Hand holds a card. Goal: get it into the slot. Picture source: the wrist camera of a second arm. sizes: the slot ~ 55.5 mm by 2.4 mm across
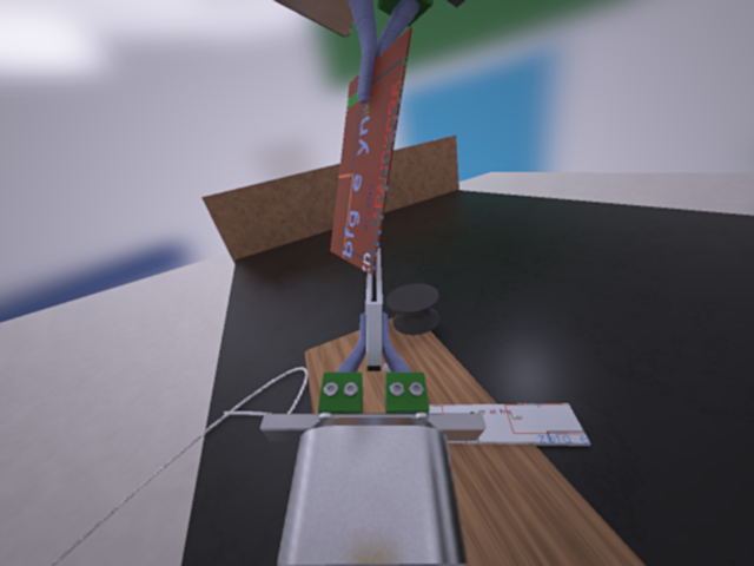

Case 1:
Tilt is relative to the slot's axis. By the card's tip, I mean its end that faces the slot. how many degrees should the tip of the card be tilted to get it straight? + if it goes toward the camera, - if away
-15°
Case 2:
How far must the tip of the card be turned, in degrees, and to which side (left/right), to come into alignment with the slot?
9 degrees, right
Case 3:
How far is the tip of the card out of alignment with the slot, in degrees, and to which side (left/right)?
9 degrees, left
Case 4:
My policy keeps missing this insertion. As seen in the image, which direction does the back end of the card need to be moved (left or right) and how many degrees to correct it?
Left, 9 degrees
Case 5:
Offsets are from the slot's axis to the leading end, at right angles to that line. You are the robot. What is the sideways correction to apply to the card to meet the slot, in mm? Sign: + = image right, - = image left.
+12.8 mm
